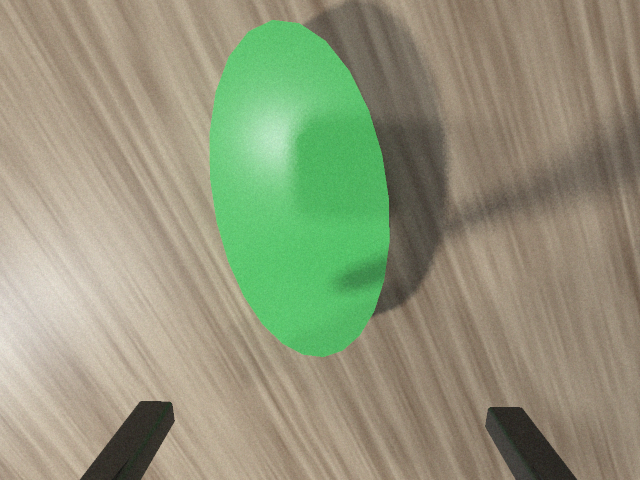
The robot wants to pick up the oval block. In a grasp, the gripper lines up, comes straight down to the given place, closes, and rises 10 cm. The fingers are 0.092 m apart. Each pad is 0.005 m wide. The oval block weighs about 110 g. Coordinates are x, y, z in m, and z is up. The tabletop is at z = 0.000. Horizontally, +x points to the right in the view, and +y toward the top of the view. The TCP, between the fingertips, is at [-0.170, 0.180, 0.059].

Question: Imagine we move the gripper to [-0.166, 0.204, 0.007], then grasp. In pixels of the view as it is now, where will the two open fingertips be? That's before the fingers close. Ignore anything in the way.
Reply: [232, 274] and [444, 275]

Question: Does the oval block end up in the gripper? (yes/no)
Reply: yes
